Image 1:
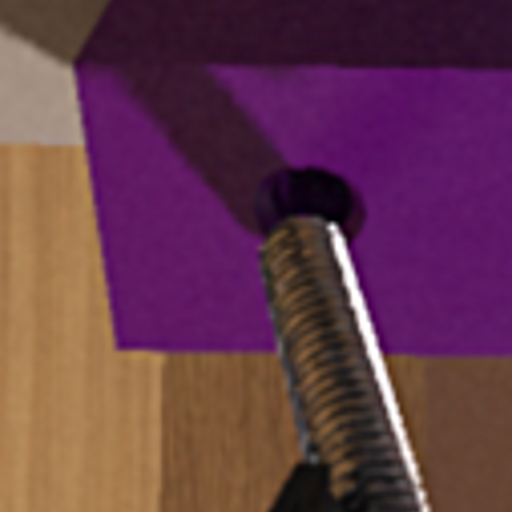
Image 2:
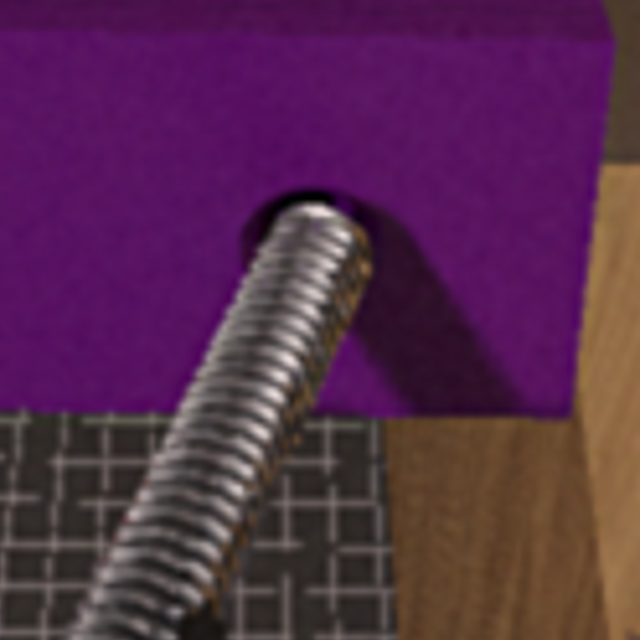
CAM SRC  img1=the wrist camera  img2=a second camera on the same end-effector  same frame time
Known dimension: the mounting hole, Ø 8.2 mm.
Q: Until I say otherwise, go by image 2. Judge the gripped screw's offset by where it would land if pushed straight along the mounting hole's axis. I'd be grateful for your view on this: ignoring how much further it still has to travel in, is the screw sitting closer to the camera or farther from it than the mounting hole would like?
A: closer
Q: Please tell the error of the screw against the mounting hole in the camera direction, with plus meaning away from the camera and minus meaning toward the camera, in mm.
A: -2.4 mm
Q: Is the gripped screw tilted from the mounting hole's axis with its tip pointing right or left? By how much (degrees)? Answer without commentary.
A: 21° right
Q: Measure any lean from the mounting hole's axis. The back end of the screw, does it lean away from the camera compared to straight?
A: Yes
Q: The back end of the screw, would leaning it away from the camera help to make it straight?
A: No
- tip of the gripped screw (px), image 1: [298, 249]
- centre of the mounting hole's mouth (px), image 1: [309, 209]
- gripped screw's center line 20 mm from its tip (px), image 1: [336, 388]
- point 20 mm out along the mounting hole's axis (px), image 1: [265, 366]
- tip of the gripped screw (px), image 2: [324, 244]
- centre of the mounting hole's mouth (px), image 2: [312, 246]
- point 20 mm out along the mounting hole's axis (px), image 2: [322, 444]
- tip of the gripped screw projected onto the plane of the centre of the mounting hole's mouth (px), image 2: [322, 220]
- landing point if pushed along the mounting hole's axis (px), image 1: [304, 229]
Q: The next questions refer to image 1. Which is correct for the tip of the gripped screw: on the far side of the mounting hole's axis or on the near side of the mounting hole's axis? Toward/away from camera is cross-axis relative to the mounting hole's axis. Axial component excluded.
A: far side
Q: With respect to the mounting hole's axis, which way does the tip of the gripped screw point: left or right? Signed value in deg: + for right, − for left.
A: -18
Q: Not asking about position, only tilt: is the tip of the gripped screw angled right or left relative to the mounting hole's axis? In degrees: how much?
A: 18° left
